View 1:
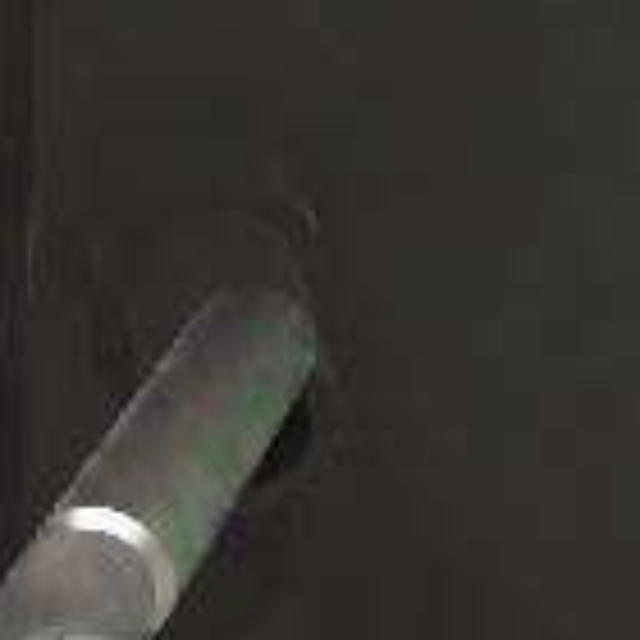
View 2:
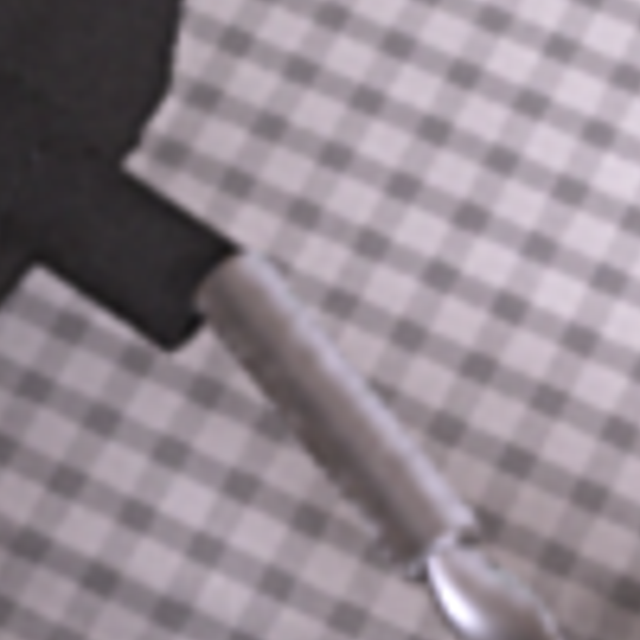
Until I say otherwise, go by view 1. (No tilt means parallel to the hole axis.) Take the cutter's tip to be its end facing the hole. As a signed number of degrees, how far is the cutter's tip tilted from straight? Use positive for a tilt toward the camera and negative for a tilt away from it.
-10°
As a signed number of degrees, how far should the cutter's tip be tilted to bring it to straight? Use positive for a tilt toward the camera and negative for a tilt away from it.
+10°
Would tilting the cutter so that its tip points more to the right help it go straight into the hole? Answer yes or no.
no
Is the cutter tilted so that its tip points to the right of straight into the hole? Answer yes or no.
yes
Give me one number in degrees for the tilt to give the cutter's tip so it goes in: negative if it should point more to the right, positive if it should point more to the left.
+18°
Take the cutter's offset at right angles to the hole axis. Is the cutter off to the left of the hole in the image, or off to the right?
It's off to the right.
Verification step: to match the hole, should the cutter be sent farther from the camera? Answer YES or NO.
YES
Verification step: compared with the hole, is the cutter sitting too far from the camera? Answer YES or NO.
NO
